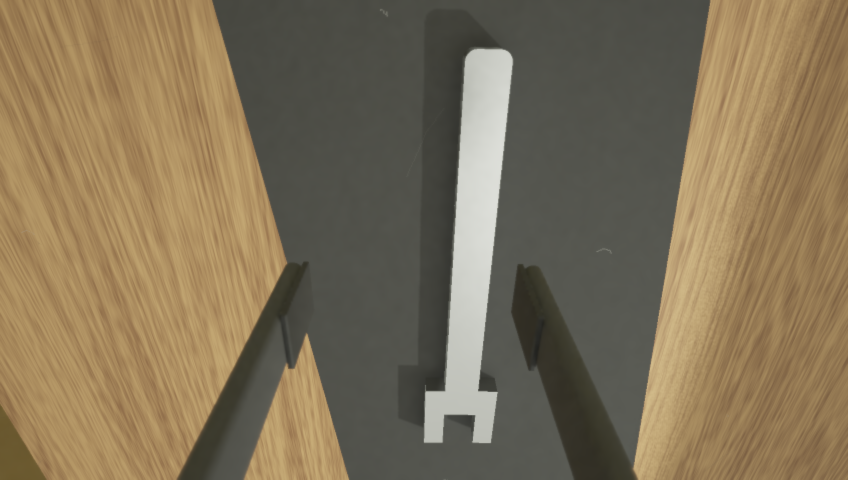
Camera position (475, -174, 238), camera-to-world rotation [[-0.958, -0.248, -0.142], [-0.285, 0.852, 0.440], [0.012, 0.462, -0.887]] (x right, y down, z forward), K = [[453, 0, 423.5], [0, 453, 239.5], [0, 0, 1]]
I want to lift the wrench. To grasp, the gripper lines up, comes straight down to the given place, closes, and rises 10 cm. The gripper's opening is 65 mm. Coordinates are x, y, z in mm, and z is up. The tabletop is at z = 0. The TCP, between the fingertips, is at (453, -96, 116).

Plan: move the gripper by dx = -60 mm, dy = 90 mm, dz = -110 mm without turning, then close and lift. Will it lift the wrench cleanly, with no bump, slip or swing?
Yes

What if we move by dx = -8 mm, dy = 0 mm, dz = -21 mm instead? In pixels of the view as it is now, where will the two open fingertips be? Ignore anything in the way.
(347, 259) and (524, 261)

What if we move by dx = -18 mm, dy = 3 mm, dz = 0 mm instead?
(365, 305) and (561, 307)

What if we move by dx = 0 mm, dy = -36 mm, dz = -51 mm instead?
(355, 138) and (523, 141)

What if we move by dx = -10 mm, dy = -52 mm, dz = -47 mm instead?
(391, 106) and (568, 109)

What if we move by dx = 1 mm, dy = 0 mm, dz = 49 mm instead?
(263, 404) and (550, 406)

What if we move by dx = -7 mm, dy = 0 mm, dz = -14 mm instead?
(340, 268) and (524, 270)

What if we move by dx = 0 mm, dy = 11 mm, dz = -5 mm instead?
(308, 302) and (498, 304)

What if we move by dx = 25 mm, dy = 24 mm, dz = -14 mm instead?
(239, 300) and (417, 302)
